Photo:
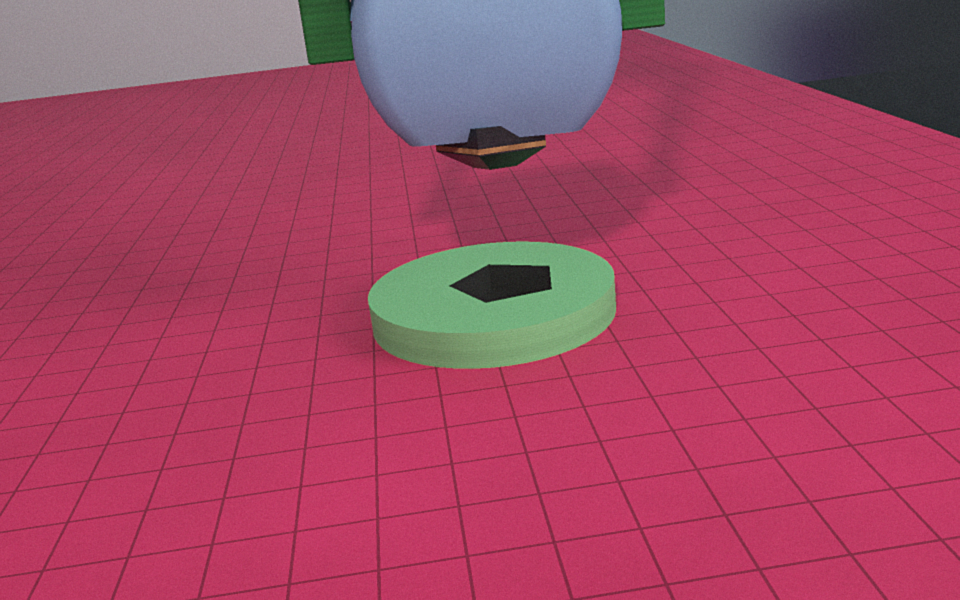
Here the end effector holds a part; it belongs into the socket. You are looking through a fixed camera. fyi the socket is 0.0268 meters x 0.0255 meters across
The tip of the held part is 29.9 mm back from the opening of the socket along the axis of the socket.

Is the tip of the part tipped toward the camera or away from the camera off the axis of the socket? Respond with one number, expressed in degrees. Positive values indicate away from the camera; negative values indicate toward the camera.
-4
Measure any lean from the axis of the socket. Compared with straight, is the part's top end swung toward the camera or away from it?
The top end is swung away from the camera.
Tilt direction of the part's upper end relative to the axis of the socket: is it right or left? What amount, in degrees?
Right, 1°
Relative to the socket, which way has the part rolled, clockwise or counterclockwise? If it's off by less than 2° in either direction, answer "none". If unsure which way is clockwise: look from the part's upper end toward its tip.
Counterclockwise
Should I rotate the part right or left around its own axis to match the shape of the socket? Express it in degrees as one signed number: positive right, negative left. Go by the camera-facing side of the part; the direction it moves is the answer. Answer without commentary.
-4
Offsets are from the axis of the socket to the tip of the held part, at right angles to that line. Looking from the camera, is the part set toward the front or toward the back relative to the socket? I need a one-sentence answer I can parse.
It is set toward the front.
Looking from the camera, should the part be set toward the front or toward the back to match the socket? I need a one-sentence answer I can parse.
It should be set toward the back.
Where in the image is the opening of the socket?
(504, 281)
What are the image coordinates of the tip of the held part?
(496, 165)
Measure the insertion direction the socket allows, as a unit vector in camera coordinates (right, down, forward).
[0.10, 0.92, 0.37]
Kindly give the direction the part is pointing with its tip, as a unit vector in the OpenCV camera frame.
[0.09, 0.95, 0.30]
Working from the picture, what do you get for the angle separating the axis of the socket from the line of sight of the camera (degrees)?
69°
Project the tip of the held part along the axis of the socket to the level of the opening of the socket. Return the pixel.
(508, 284)
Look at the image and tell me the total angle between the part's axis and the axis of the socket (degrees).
4°
